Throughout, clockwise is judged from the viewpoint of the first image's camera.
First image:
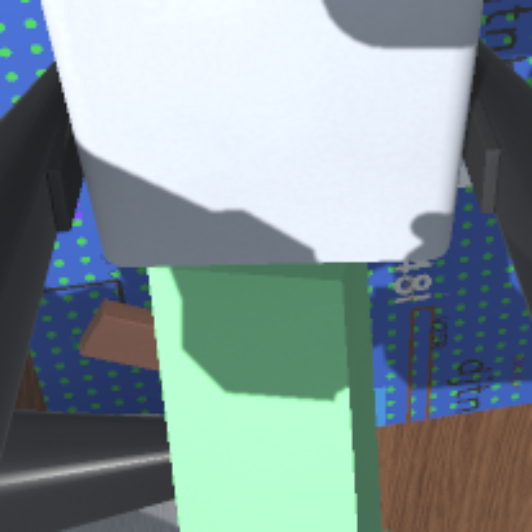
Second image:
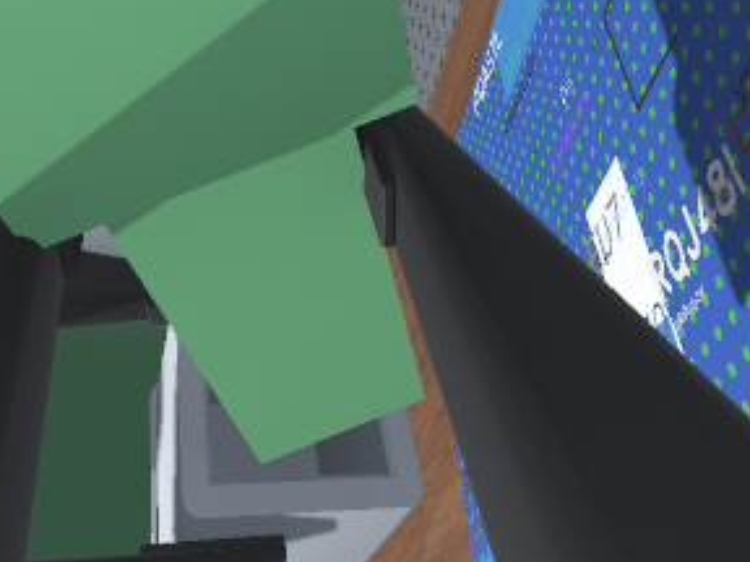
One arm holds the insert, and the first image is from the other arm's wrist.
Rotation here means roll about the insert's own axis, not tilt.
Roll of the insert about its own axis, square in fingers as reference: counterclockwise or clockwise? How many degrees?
11 degrees clockwise
